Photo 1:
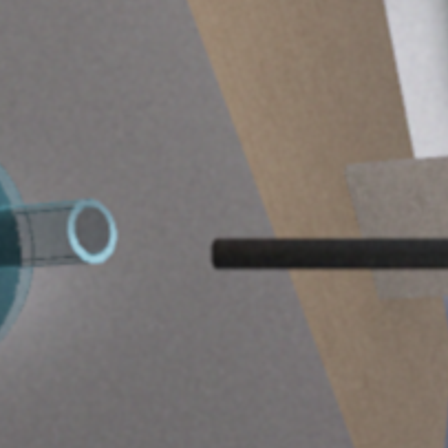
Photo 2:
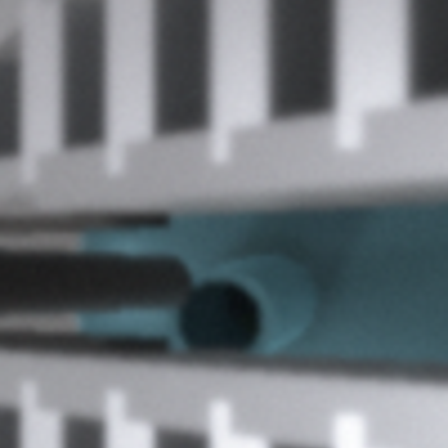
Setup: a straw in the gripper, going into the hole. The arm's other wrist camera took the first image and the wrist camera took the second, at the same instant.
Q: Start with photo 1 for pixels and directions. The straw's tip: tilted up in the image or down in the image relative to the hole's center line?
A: Up

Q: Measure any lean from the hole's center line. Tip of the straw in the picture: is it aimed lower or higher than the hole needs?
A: higher

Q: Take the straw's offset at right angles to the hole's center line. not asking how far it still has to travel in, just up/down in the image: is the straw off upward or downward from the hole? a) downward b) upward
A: a

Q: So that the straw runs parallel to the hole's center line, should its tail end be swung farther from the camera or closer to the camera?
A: Closer

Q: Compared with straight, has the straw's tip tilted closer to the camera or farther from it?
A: Closer to the camera.
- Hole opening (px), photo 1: (93, 230)
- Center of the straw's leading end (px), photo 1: (217, 253)
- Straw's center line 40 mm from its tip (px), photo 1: (423, 253)
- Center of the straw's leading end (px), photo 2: (163, 282)
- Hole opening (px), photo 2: (218, 319)
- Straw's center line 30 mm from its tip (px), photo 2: (46, 282)
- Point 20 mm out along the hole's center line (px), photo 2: (180, 335)
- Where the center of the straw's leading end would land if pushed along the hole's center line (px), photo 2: (215, 267)
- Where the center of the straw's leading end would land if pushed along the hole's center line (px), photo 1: (96, 262)

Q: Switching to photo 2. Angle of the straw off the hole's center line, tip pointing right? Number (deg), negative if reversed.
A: 7

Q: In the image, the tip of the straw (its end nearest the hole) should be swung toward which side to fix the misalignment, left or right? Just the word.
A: left
